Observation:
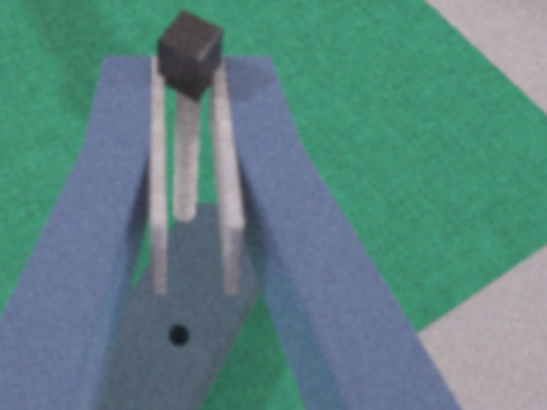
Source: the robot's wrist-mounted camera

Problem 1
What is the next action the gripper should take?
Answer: It's lined up and straight, so push it straight in.
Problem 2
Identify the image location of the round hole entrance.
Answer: [179, 334]
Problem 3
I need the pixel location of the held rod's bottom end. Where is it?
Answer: [184, 211]
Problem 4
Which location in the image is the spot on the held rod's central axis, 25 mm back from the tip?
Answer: [186, 146]
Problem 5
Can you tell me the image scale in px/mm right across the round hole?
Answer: 3.8
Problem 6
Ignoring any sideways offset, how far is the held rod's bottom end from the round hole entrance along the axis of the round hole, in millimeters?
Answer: 62.6 mm
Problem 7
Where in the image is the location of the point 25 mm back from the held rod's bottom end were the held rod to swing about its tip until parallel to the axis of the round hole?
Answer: [186, 146]
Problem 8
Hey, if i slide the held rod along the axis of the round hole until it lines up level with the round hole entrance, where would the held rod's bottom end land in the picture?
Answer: [180, 334]
